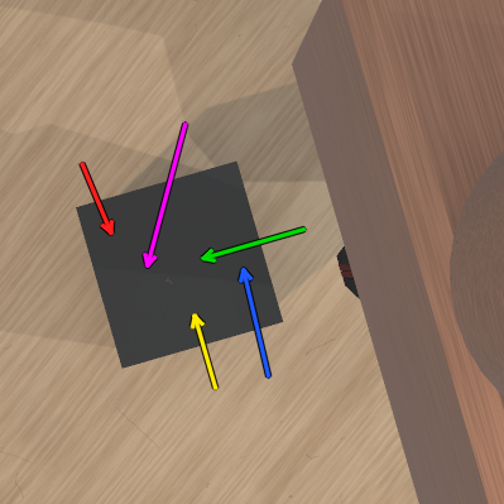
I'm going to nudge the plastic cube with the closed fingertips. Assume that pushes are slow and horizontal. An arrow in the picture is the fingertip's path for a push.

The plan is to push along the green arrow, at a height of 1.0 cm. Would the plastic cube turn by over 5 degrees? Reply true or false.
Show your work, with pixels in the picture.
The push goes from (304, 229) to (203, 258).
In the picture, it goes mostly left.
The center of mass is at (181, 264).
The push's line passes through the center of mass.
Pushing left, through the center of mass, slides it with almost no turn.
Answer: false
